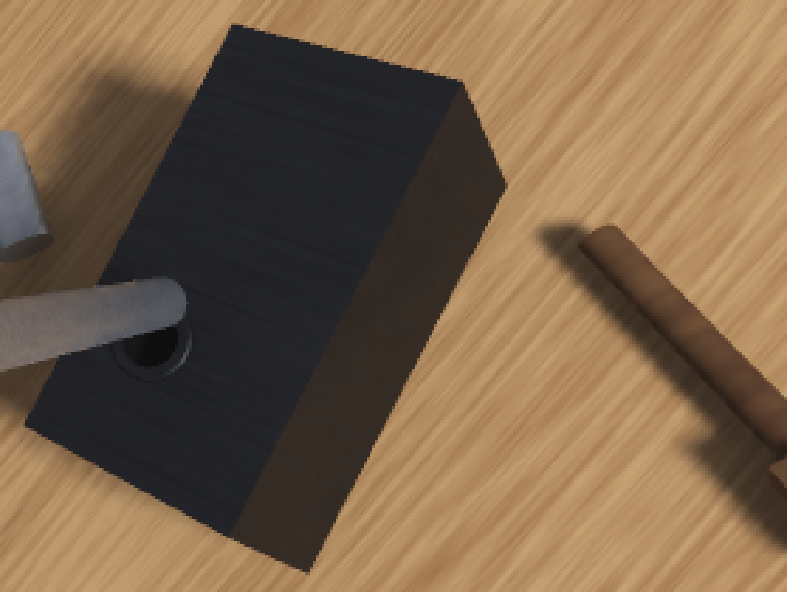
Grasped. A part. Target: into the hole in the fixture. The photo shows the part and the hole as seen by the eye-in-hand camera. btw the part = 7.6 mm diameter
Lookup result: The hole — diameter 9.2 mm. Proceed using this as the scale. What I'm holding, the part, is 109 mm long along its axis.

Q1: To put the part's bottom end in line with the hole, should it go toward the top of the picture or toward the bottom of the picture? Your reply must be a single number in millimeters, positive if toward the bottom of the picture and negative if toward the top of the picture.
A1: +2.2
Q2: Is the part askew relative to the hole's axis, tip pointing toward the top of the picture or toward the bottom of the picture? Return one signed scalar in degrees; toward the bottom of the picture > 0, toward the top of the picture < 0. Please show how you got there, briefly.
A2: Tip at (161, 302)
50 mm back along its center line: (49, 325)
If it were straight, that would be at (18, 187)
The difference has a component of 132.4 px toward the bottom of the picture
At about 7.66 px/mm, that's 132.4 / 7.66 = 17.3 mm
Its rear end leans asin(17.3 / 50) = 20° that way, so its tip points toward the top of the picture
Answer: -20
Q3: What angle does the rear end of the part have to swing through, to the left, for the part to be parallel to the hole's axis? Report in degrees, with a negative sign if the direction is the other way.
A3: +1
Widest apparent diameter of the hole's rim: 58 px
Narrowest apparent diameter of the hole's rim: 53 px
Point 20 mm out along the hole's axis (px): (101, 304)
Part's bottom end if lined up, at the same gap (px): (127, 323)
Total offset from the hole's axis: 6.1 mm
